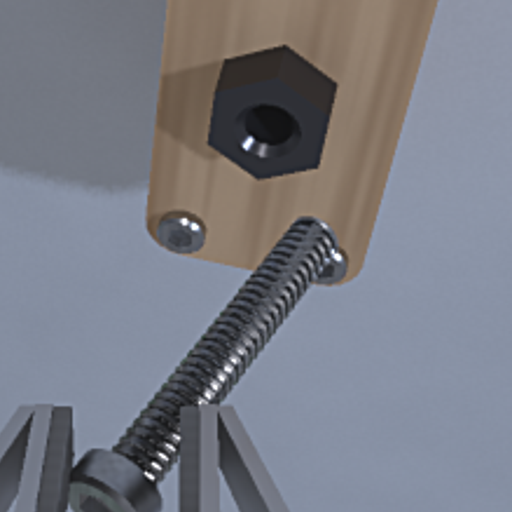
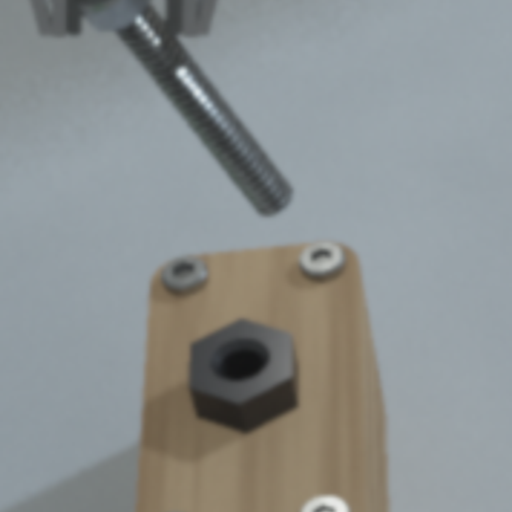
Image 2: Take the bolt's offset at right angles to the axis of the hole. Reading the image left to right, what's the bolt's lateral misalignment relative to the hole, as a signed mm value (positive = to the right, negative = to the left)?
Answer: +9.4 mm
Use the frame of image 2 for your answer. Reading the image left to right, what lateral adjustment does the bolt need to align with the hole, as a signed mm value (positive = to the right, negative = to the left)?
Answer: -9.4 mm
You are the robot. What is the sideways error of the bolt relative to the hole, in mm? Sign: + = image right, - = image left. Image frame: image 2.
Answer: +9.4 mm
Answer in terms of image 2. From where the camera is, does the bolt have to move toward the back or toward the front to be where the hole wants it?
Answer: front
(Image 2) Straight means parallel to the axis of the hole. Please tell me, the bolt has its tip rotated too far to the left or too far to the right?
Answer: Too far to the right.
